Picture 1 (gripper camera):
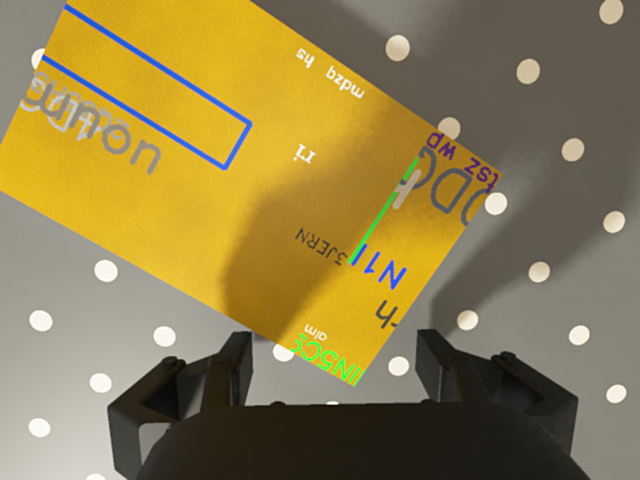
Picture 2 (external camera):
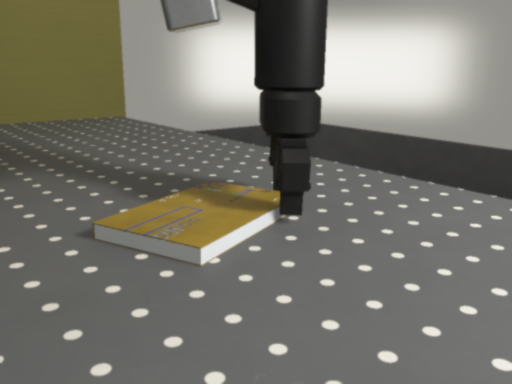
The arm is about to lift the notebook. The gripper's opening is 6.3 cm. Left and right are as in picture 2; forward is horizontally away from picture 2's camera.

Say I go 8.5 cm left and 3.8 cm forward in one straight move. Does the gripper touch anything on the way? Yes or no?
Yes
